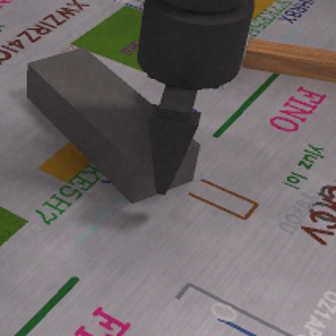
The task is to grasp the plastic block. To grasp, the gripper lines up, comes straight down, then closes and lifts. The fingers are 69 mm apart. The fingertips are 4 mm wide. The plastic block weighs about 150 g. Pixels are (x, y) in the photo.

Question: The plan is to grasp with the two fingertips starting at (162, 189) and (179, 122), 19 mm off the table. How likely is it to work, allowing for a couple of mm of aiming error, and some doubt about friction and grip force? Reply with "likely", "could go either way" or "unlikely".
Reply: unlikely
